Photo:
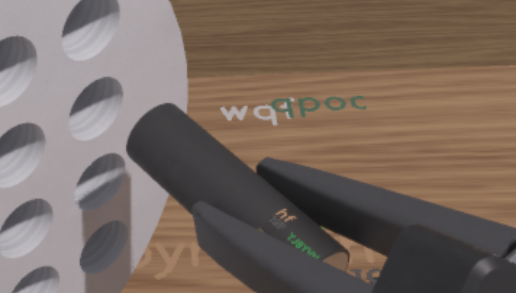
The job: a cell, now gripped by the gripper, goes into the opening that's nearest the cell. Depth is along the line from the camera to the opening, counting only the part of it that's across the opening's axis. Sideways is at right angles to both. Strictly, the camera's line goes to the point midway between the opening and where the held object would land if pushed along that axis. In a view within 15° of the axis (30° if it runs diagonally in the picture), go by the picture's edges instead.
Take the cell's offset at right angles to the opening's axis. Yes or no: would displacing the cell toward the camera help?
No

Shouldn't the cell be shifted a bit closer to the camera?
No

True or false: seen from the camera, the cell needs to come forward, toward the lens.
False

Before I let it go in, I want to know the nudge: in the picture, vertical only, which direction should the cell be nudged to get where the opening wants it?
Down

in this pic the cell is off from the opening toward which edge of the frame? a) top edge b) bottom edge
a

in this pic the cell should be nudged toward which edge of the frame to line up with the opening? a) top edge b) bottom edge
b

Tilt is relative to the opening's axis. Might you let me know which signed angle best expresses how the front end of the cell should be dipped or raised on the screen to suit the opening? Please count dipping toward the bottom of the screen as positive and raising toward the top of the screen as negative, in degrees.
+6°

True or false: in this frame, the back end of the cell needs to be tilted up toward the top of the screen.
True
